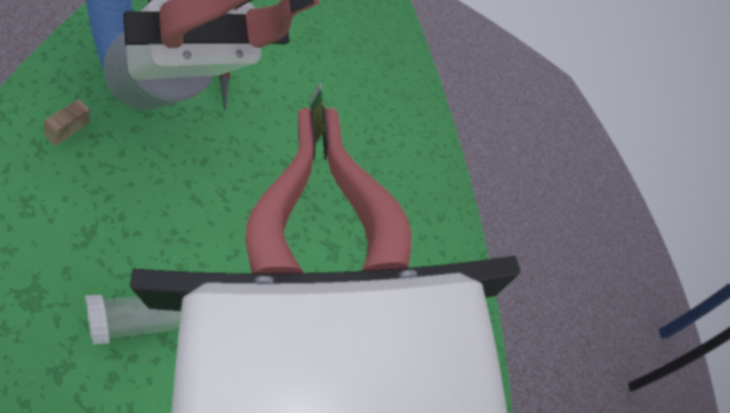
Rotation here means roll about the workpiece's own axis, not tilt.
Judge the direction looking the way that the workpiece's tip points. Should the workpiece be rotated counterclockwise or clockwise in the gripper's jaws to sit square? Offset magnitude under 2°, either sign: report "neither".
Counterclockwise

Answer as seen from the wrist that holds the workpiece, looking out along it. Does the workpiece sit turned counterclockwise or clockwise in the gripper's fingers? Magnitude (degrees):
Clockwise, 24°
